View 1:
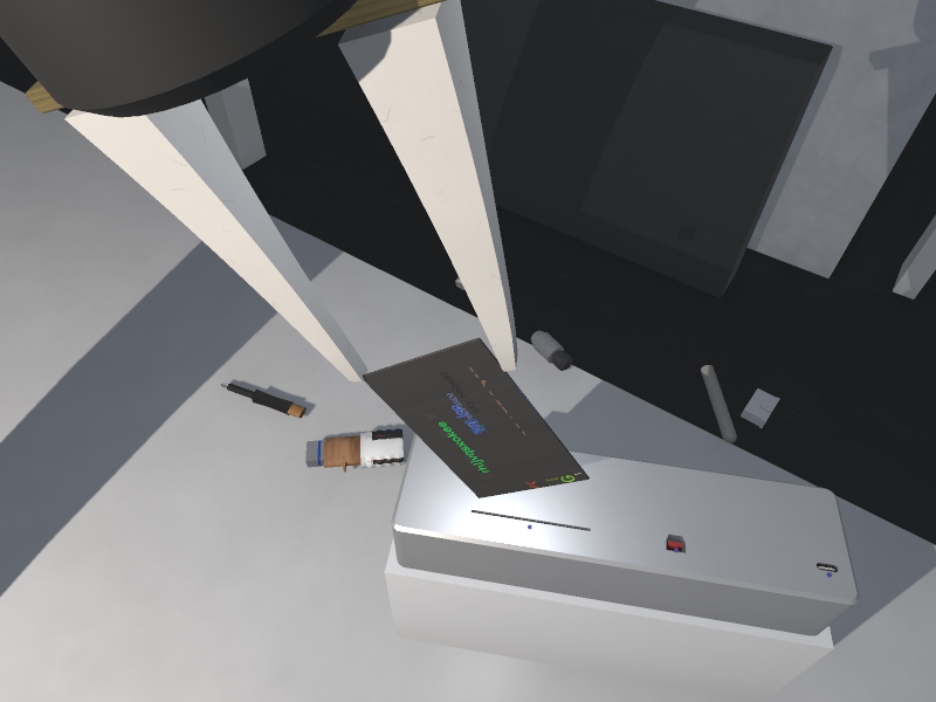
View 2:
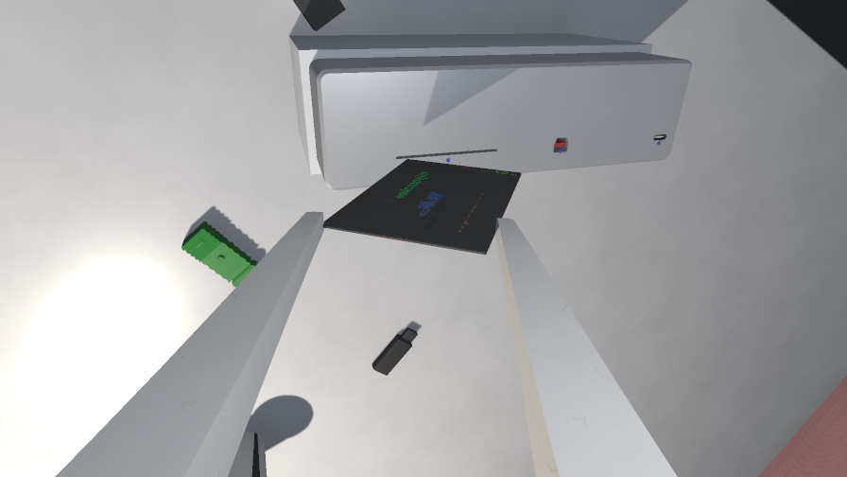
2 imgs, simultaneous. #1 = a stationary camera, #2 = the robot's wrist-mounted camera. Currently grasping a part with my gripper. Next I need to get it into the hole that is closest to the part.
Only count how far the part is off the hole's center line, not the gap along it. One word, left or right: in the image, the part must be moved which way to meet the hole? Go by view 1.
right

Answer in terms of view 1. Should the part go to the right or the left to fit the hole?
It should go to the right.

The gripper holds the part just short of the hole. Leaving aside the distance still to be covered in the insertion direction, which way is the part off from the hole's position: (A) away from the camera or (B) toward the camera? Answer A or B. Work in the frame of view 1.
A

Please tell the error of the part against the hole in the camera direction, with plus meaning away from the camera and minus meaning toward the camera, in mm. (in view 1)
+1 mm

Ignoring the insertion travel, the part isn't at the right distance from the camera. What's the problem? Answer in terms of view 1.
It's too far from the camera.

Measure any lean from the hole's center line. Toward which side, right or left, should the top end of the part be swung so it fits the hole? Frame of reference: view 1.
right

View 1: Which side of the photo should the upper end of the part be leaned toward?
The right.

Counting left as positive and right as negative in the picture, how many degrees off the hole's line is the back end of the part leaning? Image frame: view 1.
34°
